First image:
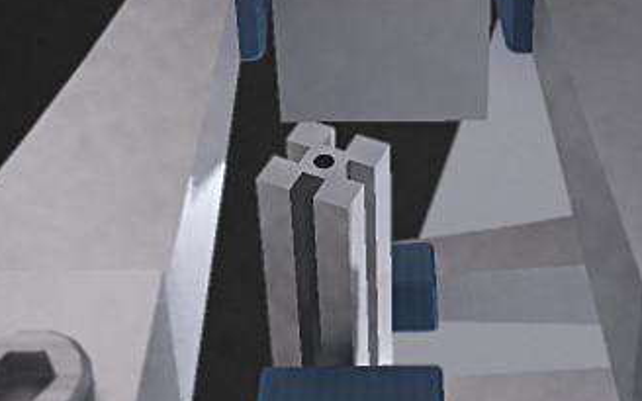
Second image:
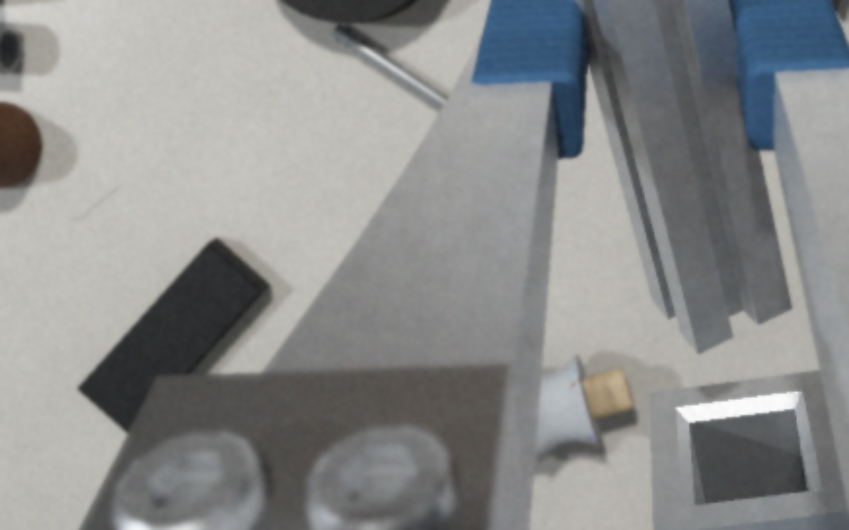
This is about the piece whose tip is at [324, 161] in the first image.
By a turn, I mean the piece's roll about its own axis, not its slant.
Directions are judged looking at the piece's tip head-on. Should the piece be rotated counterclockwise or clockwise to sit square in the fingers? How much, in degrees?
counterclockwise, 24°
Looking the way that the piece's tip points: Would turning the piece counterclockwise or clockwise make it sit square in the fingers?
clockwise
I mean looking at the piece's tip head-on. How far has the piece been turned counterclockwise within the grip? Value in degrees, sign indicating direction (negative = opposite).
-24
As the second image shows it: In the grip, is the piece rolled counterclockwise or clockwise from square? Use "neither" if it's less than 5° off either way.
counterclockwise
